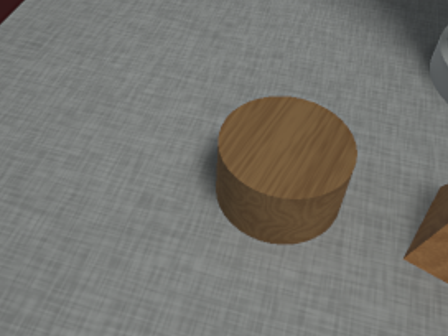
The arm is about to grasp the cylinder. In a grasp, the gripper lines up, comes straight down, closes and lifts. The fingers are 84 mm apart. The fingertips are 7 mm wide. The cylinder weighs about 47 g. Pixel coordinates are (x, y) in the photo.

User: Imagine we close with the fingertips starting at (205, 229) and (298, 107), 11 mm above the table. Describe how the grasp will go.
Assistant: It's held firmly, and lifts cleanly.
